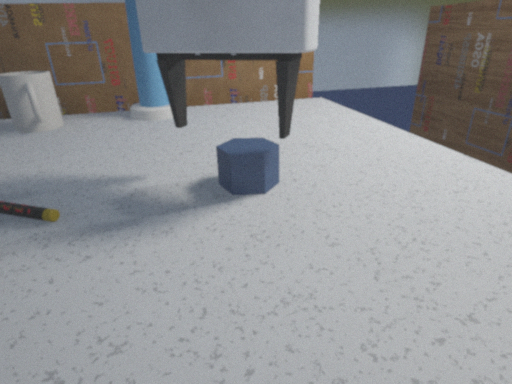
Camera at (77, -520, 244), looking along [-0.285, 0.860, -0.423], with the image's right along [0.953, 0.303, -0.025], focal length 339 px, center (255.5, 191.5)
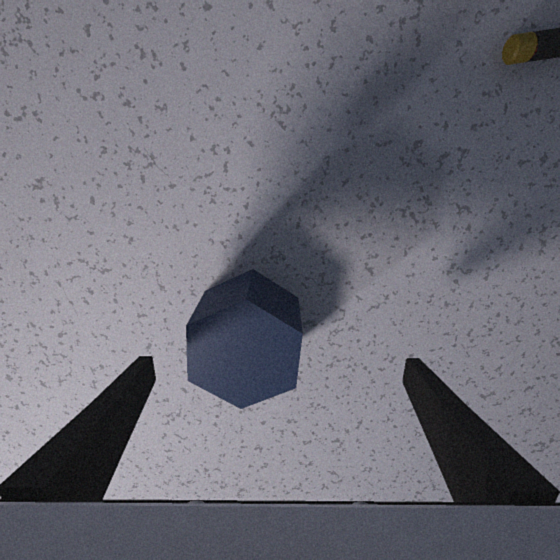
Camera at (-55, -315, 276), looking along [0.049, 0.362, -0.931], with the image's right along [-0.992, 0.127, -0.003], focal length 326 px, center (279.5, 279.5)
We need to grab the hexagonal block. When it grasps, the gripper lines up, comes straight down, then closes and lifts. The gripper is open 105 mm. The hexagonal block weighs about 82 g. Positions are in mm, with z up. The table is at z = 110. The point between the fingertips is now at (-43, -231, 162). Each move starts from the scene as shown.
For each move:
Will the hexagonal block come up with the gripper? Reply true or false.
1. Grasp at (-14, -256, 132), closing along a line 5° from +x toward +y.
false
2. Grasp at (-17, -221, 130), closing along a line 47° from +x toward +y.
true
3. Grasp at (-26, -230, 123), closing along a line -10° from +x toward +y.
true
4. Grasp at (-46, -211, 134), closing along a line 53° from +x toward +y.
false
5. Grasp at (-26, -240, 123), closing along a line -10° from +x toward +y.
true
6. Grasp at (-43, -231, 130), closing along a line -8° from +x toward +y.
true
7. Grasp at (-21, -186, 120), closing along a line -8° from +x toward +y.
false
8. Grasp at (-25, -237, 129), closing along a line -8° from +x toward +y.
true
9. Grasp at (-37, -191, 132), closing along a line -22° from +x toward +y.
false
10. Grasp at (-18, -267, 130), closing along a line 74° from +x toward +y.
false
